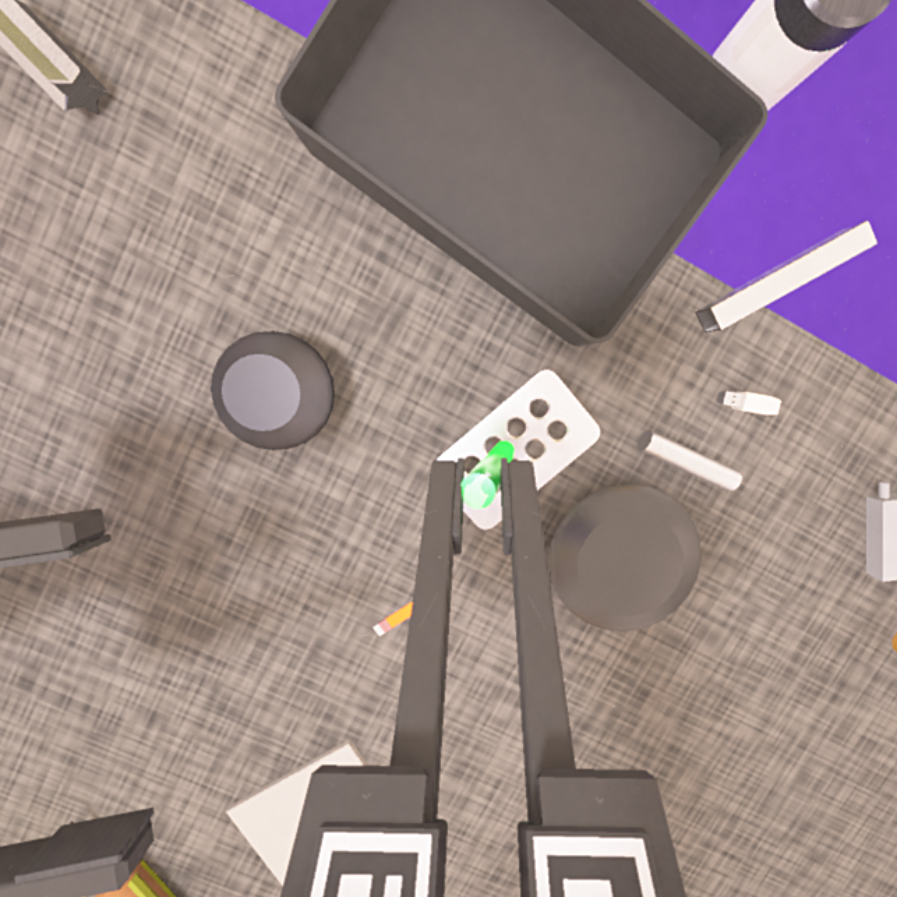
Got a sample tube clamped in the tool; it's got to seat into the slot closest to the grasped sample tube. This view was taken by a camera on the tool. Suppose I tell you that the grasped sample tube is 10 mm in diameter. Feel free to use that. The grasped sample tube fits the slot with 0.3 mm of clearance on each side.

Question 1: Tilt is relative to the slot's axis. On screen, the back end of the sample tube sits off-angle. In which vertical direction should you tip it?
Down
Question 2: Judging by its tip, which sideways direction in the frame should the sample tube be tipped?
Left
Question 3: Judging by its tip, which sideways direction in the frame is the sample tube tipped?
Right
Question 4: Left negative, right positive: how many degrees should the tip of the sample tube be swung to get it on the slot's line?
-12°
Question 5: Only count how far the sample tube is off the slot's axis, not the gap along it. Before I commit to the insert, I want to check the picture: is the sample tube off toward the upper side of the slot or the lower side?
It's off toward the upper side in the picture.
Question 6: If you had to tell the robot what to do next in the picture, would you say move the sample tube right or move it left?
I'd say move it left.
